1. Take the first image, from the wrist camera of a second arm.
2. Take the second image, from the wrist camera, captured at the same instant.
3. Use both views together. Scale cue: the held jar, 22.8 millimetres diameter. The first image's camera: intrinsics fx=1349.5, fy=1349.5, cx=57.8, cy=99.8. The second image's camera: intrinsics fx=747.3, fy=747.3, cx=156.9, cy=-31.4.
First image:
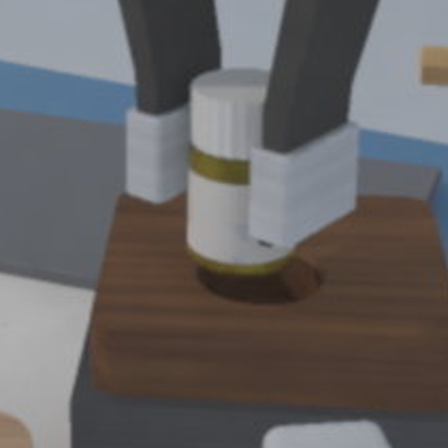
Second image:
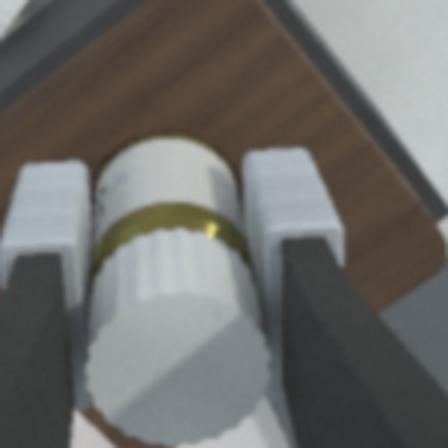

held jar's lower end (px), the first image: (241, 256)
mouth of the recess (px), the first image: (260, 273)
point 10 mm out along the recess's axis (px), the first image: (261, 232)
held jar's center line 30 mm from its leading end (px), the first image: (243, 126)
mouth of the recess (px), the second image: (164, 204)
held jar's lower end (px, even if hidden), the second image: (165, 189)
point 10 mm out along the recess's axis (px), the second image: (167, 237)
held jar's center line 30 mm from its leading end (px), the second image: (174, 316)
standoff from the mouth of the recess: 6.8 mm
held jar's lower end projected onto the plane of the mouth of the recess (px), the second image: (164, 168)
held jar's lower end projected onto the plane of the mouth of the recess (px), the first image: (240, 284)
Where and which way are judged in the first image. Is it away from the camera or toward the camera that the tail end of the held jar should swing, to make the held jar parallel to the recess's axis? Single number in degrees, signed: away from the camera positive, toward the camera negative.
0
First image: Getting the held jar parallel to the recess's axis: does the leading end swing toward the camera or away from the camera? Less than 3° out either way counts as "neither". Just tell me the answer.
neither
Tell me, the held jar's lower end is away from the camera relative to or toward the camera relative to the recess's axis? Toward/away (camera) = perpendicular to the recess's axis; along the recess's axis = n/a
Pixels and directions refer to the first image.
toward
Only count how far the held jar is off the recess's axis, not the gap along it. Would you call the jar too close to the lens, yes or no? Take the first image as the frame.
Yes
